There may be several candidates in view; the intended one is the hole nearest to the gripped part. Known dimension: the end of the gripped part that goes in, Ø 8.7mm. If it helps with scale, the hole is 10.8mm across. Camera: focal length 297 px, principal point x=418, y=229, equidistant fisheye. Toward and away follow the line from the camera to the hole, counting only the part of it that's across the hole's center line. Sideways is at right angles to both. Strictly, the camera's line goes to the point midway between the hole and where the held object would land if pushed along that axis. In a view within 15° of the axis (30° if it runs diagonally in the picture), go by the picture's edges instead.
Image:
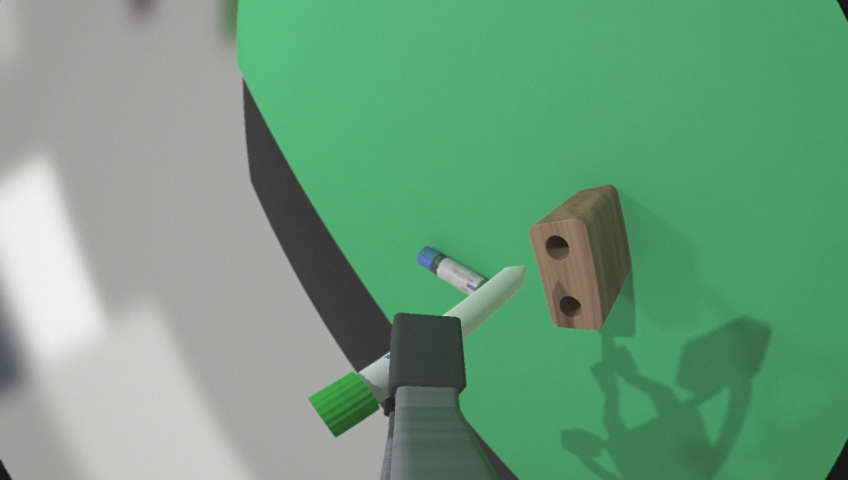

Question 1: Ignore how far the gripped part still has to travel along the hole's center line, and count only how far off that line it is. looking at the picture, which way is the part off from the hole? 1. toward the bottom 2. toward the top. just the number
2
